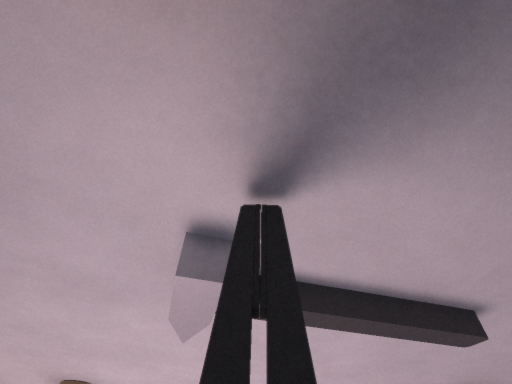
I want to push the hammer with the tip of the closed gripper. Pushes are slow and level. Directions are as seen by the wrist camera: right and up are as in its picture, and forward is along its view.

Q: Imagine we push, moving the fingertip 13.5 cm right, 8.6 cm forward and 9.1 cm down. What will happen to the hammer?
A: It slides, and turns clockwise by about 10° (seen from above).

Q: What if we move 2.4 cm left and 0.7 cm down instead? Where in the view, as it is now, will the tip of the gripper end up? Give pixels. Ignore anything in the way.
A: [196, 229]

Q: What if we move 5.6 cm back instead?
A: [266, 231]

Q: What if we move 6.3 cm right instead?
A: [428, 210]

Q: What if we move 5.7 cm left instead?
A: [109, 210]
